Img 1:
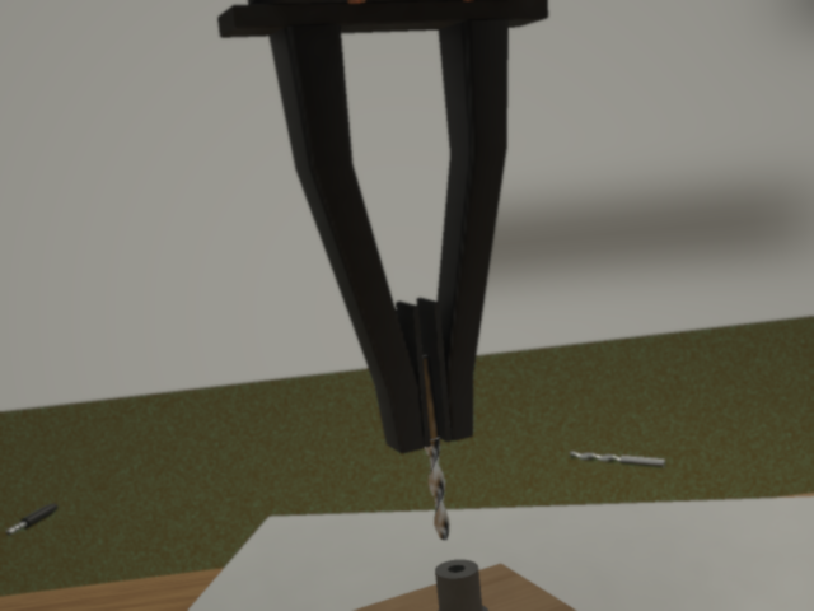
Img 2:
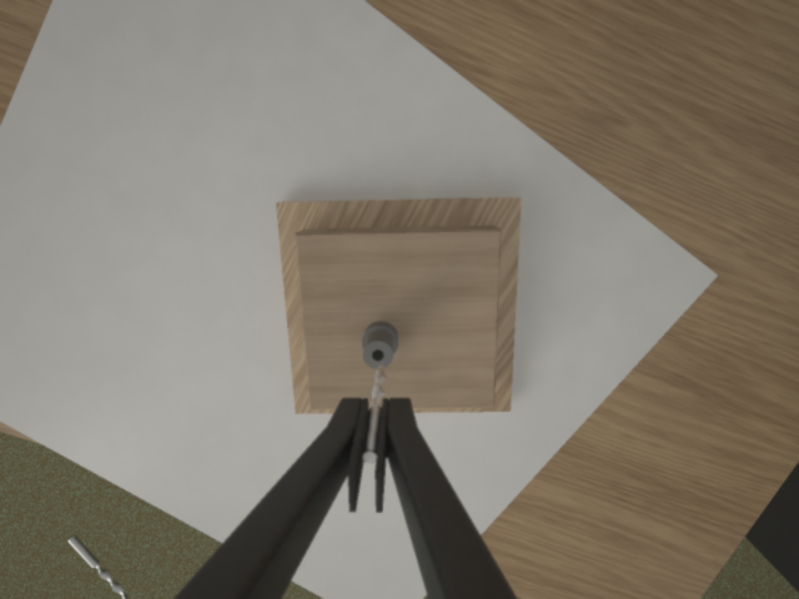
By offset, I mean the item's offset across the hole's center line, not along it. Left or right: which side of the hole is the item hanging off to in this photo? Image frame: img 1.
left
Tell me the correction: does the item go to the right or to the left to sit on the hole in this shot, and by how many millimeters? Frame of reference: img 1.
To the right, 3.1 millimeters
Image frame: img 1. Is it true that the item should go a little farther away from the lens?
No
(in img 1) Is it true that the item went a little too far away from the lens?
Yes
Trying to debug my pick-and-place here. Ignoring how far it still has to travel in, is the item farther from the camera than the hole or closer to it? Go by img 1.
Farther
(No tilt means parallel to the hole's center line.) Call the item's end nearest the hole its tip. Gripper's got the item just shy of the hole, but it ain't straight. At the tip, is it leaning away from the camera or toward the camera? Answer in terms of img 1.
Toward
